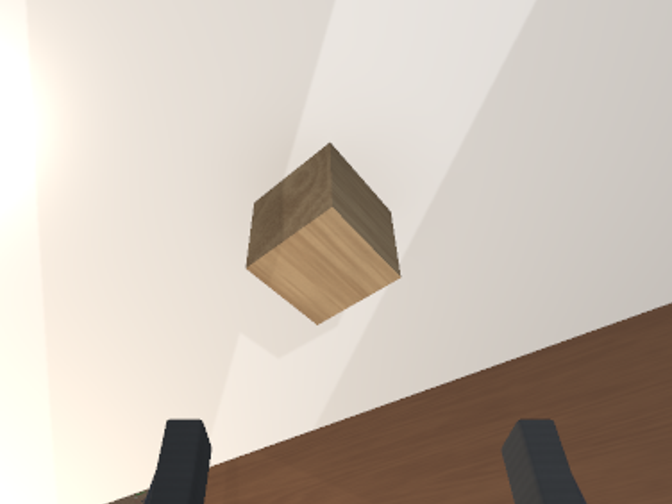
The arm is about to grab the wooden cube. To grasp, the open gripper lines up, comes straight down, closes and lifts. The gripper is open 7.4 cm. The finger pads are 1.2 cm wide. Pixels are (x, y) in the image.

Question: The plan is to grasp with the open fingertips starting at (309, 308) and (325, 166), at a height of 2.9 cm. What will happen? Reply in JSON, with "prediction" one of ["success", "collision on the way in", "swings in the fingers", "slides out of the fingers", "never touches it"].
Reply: {"prediction": "success"}
